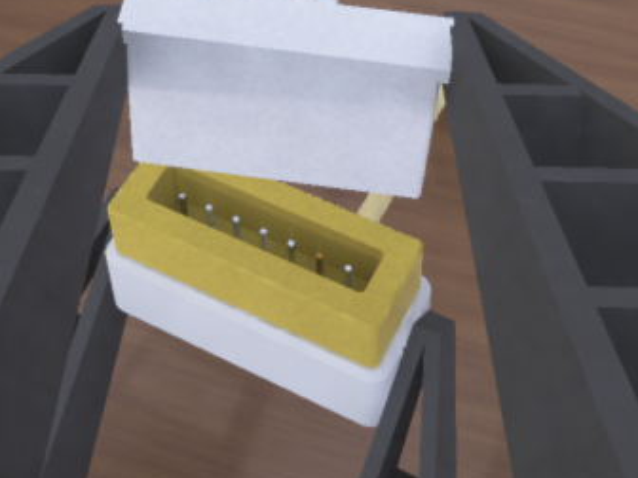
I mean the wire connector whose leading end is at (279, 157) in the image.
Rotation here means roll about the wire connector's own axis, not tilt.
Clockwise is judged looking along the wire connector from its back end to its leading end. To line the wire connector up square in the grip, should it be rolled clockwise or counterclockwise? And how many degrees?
Counterclockwise, 7°
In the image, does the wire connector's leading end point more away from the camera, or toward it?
Away
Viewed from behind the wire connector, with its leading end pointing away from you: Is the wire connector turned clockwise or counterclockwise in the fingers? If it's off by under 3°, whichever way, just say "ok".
Clockwise
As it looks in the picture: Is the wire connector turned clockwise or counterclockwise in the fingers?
Clockwise
